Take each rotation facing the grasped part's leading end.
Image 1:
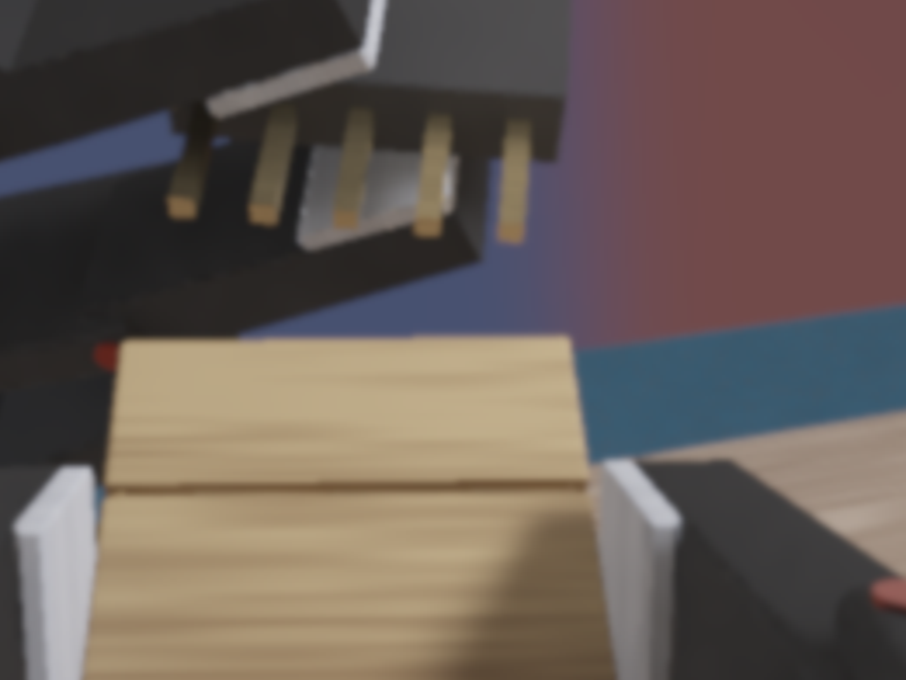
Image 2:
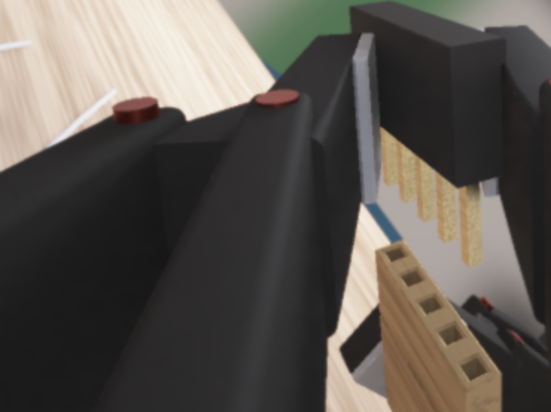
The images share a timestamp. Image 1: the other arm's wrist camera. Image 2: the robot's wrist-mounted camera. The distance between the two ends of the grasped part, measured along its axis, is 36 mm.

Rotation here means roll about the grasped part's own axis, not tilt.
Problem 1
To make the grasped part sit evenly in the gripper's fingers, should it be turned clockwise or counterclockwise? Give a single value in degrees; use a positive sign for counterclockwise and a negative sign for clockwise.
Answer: 25
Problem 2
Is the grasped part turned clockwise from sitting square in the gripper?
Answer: yes
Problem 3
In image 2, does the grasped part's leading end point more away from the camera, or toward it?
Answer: away
